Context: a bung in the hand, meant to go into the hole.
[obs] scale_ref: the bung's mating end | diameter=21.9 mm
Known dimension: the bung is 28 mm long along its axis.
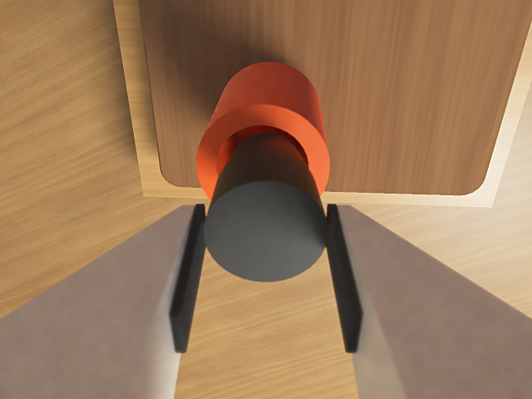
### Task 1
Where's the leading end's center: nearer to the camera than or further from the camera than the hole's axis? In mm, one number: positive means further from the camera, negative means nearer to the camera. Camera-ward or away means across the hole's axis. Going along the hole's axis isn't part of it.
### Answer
-1.4
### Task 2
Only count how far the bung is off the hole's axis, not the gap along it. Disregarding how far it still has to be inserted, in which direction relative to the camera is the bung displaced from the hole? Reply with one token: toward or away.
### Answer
toward
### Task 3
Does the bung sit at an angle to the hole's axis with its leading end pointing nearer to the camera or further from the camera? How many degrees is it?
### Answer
nearer, 1°
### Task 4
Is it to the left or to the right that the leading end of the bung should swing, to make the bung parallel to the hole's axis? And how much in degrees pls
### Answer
right, 3°
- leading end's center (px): (266, 165)
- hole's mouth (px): (262, 169)
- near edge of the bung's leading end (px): (270, 133)
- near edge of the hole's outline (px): (267, 125)
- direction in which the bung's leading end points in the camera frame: [0.00, -0.53, 0.85]
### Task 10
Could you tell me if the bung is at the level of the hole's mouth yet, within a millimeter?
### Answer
yes
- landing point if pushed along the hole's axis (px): (266, 164)
